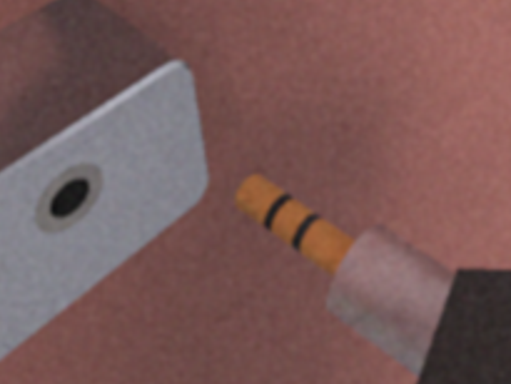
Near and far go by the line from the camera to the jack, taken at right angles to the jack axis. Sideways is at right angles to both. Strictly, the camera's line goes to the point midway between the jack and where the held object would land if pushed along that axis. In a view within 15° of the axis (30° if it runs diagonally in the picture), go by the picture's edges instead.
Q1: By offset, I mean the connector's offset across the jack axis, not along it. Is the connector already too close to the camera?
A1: No
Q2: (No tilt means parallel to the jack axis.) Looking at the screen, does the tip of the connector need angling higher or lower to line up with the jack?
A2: Higher
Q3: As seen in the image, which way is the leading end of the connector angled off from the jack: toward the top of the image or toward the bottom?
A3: bottom
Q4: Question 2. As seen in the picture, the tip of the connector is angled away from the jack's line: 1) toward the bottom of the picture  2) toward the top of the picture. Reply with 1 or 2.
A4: 1
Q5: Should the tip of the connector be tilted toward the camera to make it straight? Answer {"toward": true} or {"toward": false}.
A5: {"toward": false}
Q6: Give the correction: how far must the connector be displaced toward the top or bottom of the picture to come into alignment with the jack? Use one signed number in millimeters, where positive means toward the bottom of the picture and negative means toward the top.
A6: +10.2 mm
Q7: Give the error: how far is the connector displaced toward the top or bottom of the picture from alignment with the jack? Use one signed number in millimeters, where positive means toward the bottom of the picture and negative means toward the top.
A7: -10.2 mm
